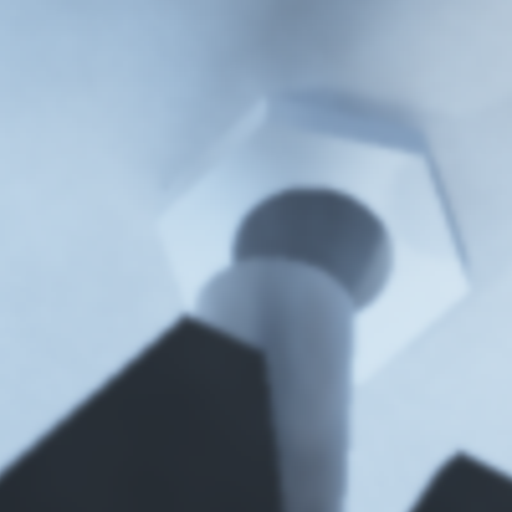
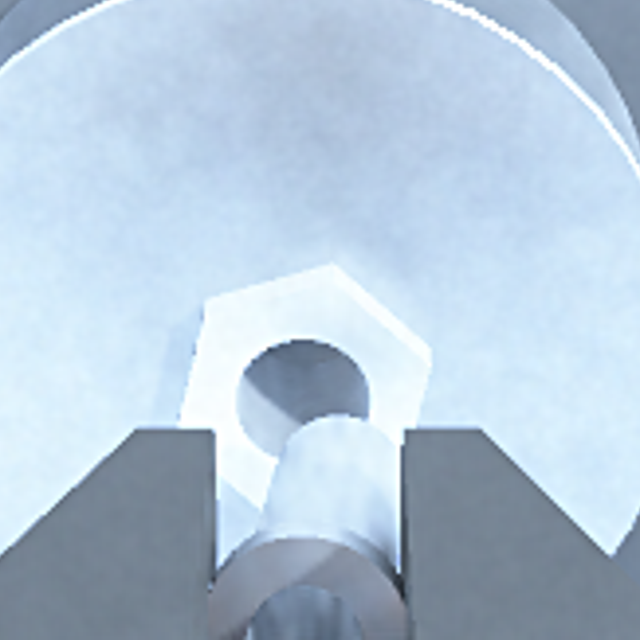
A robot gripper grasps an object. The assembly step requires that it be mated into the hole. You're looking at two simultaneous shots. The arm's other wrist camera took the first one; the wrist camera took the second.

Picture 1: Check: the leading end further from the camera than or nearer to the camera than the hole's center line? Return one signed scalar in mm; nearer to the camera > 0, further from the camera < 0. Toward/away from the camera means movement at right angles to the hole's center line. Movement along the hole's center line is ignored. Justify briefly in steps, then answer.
Picture 1: leading end at [274, 315], hole at [312, 255]
Picture 2: leading end at [340, 483], hole at [302, 402]
Let g be the gap along the axis, d the offset away from picture 1's camera, and s the offset to the right in picture 1
s ≈ -1.7 mm
In picture 1 it looks 2.9 mm out along the axis: 0.6 g + 0.8 d + 0.01 s = 2.9
In picture 2 it looks 4.5 mm out along the axis: 0.5 g - 0.76 d + 0.41 s = 4.5
Solving: g = 7.4 mm, d = -1.9 mm
=> +1.9
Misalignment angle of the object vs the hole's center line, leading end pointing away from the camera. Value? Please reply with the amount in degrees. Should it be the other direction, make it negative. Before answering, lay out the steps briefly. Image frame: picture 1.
Leading end at [274, 315]
10 mm back along its center line: [259, 491]
If it were straight, that would be at [263, 457]
The difference has a component of 37.2 px further from the camera
At about 17.73 px/mm, that's 37.2 / 17.73 = 2.1 mm
Its back end leans asin(2.1 / 10) = 12° that way, so its leading end points nearer to the camera
=> -12
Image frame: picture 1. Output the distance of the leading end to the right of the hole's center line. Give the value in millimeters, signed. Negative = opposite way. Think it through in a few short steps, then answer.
Leading end at [274, 315], hole at [312, 255]
Gap along the axis ≈ 7.5 mm
Pushed straight in, it lands at [281, 221]
Its miss has a component of 32.8 px to the left
Scale that way ≈ 19.09 px/mm
Offset = 32.8 / 19.09 = 1.7 mm
=> -1.7
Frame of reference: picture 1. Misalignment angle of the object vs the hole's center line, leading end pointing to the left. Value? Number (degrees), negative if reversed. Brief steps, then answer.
Leading end at [274, 315]
10 mm back along its center line: [259, 491]
If it were straight, that would be at [263, 457]
The difference has a component of 2.4 px to the left
At about 21.68 px/mm, that's 2.4 / 21.68 = 0.1 mm
Its back end leans asin(0.1 / 10) = 1° that way, so its leading end points to the right
=> -1
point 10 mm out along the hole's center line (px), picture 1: [304, 385]
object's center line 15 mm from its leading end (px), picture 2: [317, 590]
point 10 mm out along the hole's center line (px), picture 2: [299, 492]
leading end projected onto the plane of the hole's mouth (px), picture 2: [340, 416]
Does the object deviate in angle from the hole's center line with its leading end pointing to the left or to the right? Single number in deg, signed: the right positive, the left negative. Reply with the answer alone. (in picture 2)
+5
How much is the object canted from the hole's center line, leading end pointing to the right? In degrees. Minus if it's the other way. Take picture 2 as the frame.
+5
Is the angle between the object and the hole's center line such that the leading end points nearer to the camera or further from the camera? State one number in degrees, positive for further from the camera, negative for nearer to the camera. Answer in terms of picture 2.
+11
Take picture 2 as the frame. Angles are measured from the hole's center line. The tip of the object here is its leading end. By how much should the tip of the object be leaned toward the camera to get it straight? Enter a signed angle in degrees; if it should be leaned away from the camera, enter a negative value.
11°
